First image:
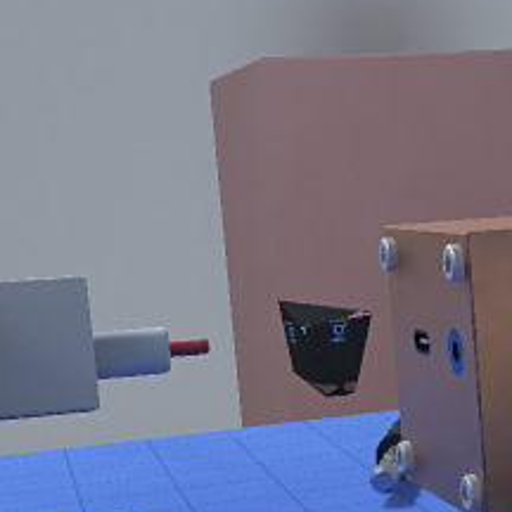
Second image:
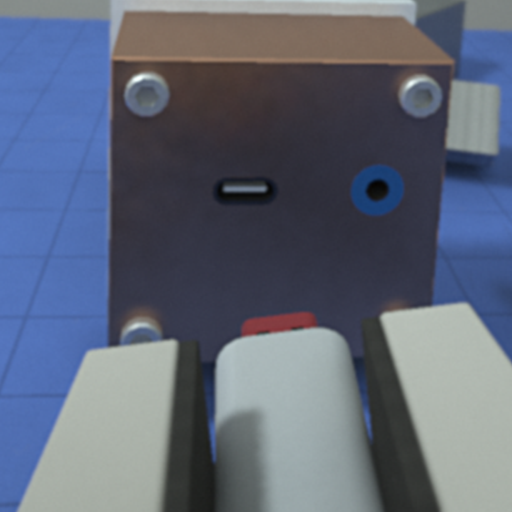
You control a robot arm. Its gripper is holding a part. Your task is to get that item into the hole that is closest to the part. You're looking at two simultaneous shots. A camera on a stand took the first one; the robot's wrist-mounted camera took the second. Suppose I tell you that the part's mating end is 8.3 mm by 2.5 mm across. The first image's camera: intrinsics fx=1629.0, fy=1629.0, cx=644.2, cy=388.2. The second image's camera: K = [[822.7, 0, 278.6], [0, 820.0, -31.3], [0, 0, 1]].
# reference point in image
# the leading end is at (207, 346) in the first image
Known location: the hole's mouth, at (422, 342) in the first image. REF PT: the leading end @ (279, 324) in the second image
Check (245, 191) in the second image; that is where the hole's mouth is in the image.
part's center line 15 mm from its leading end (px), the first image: (120, 354)
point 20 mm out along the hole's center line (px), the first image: (318, 352)
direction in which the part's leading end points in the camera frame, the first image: [0.93, -0.10, 0.35]
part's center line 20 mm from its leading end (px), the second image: (294, 462)
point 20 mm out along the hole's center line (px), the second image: (257, 256)
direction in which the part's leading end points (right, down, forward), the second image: [-0.06, -0.17, 0.98]
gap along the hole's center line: 40 mm
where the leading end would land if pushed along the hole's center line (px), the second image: (248, 171)
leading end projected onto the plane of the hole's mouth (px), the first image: (421, 325)
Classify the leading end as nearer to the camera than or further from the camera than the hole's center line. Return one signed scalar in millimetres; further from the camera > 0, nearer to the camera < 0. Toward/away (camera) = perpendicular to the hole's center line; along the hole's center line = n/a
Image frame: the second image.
-3
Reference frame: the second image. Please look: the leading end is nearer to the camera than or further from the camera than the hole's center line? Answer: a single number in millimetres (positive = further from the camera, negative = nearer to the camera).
-3
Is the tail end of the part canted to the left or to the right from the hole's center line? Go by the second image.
left
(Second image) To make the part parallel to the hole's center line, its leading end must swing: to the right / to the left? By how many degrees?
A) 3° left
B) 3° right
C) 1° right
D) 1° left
A
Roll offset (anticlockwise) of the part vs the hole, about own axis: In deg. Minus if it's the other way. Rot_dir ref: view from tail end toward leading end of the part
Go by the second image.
8
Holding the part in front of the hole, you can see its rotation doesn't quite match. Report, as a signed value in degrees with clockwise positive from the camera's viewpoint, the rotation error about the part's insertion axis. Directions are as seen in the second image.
-8 degrees
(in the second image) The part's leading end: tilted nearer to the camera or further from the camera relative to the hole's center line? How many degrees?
further, 1°
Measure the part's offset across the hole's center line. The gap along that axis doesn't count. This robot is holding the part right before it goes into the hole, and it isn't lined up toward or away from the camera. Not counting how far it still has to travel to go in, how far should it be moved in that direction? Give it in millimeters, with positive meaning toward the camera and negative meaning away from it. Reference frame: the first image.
-1 mm
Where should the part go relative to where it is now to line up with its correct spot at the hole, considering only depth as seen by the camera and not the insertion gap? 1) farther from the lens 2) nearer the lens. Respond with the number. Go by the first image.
1
